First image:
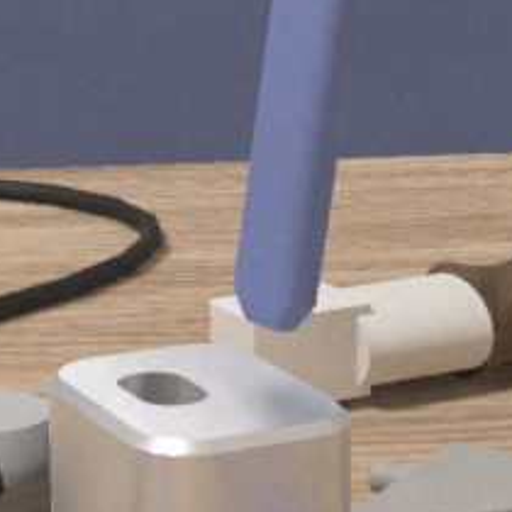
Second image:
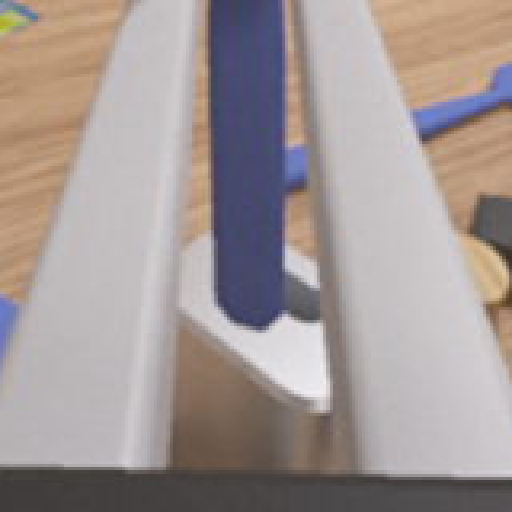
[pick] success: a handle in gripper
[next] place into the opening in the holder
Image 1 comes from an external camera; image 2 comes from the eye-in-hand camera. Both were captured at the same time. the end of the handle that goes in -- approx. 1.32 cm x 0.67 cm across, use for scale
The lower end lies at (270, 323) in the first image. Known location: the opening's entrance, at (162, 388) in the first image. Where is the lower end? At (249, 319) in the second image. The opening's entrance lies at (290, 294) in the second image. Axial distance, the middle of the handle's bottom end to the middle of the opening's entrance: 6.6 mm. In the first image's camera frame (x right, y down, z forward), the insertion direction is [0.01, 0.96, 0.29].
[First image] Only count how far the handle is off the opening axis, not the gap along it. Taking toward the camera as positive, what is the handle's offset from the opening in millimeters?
-7.9 mm
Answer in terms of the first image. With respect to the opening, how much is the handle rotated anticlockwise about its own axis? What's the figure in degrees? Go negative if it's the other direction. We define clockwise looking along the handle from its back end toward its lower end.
20
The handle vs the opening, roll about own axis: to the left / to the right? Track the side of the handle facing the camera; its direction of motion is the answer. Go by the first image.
right
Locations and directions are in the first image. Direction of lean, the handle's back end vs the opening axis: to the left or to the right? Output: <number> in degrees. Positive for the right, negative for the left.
8
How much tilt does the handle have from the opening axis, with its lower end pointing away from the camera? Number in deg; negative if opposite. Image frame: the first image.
-1
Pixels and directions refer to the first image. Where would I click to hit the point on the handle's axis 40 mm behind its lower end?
(311, 34)
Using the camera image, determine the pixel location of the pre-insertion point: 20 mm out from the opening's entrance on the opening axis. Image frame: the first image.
(159, 244)
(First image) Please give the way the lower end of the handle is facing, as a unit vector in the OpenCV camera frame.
[-0.13, 0.95, 0.27]
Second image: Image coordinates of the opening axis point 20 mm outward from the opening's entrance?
(303, 208)
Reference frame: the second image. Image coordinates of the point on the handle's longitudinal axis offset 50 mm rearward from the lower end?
(246, 87)
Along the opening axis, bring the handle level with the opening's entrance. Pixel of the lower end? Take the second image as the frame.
(245, 349)
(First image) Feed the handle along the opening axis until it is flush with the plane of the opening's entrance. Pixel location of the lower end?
(270, 370)
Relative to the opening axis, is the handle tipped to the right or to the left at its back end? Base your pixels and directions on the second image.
left
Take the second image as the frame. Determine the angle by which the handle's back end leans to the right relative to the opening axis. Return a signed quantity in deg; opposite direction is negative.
-6
